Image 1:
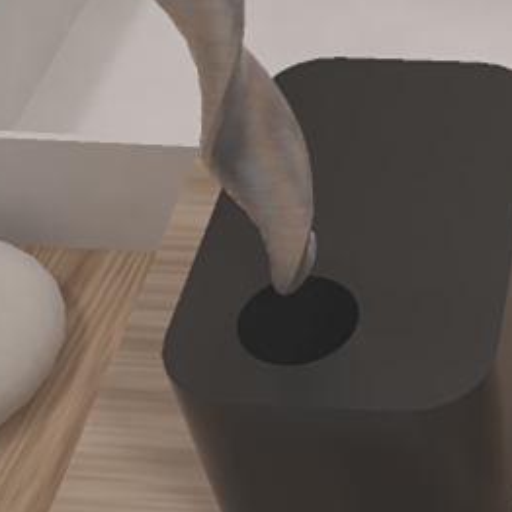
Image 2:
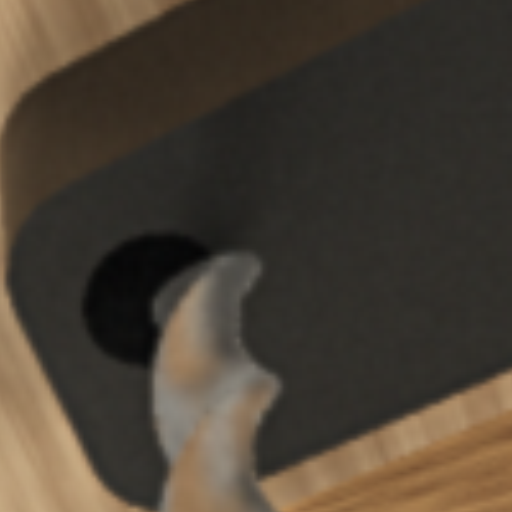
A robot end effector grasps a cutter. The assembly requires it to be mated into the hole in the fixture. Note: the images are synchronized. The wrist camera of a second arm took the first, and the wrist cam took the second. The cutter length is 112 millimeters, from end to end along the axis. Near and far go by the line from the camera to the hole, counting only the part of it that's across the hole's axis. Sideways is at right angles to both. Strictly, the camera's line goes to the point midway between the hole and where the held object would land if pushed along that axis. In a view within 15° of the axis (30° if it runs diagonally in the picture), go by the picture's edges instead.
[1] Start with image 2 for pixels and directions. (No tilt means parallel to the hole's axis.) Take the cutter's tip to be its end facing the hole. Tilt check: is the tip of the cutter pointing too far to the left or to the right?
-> right
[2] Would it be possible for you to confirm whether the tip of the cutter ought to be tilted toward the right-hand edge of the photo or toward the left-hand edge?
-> It ought to be tilted toward the left-hand edge.
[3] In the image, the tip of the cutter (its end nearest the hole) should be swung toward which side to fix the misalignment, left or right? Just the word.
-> left
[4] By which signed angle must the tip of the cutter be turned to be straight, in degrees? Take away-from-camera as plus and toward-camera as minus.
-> -2°
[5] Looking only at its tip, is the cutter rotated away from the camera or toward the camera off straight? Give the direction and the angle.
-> Away from the camera, 2°
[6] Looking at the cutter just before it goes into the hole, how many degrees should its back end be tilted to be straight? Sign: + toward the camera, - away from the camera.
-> -2°
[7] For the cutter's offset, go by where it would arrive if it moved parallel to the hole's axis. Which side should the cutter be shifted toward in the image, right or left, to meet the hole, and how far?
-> Left, 5 mm
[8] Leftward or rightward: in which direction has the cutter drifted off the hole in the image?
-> Rightward
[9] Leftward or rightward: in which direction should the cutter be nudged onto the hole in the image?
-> Leftward
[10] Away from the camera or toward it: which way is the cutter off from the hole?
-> toward
